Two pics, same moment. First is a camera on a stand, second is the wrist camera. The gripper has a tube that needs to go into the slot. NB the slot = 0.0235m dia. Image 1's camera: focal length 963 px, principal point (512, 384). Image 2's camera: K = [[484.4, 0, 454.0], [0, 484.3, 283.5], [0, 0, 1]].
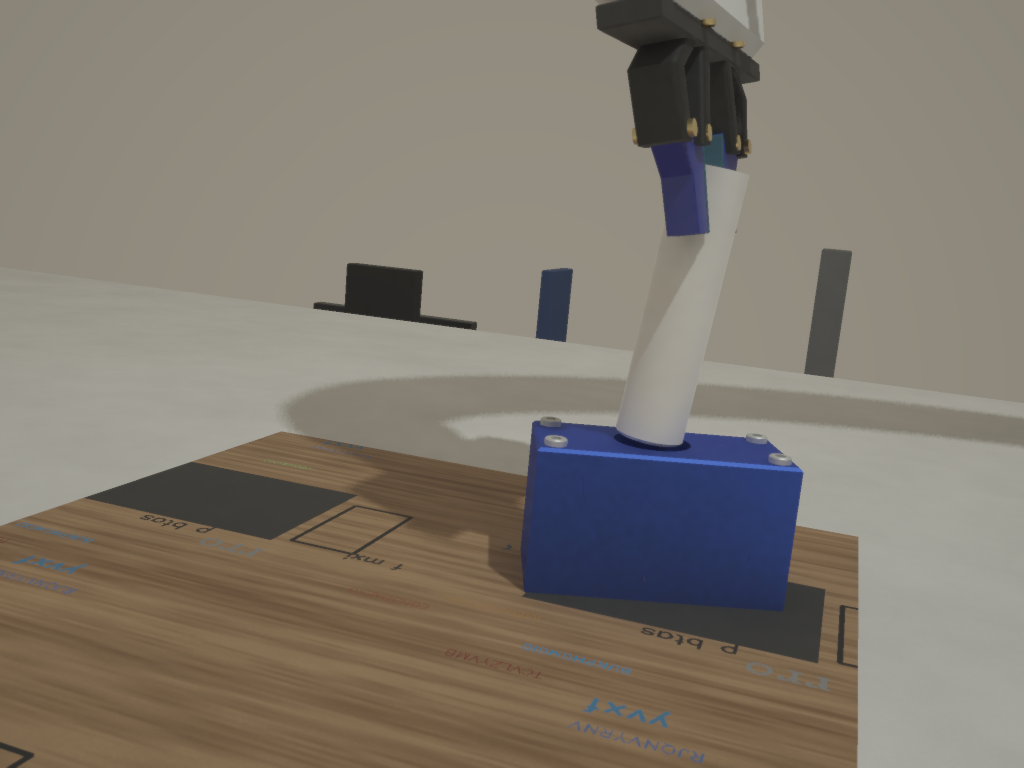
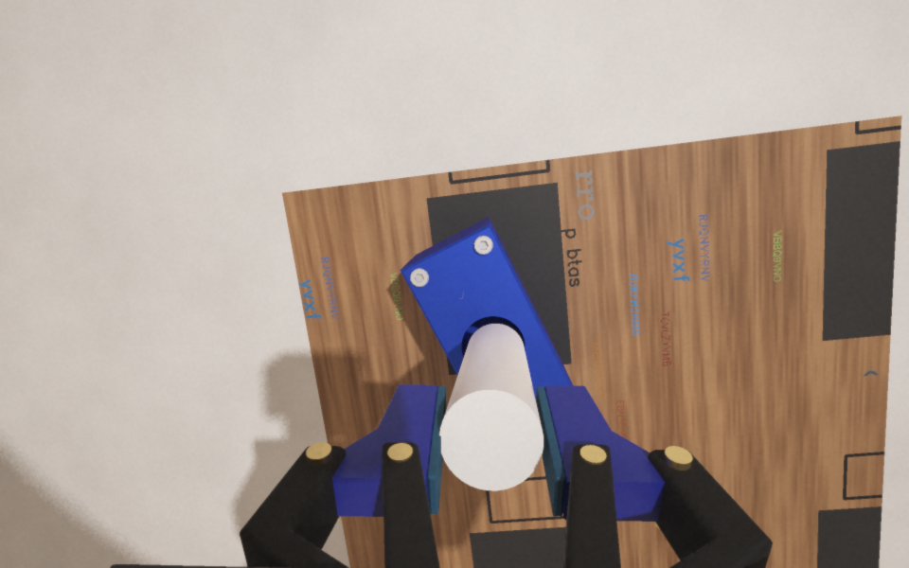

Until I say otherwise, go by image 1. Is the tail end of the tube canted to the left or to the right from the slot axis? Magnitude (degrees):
Right, 7°

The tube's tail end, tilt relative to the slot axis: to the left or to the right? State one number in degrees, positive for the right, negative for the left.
+7
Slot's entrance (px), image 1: (652, 441)
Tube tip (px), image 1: (648, 437)
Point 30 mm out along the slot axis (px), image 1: (663, 344)
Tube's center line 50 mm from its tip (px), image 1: (687, 276)
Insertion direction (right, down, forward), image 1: [-0.09, 0.98, 0.18]
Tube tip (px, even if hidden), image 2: (495, 351)
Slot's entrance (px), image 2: (493, 347)
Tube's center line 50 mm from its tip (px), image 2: (493, 392)
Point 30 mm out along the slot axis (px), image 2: (495, 378)
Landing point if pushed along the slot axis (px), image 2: (495, 349)
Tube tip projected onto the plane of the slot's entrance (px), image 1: (647, 441)

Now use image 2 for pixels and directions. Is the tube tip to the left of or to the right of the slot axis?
Right

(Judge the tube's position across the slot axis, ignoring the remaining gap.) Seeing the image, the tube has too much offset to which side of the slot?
The right
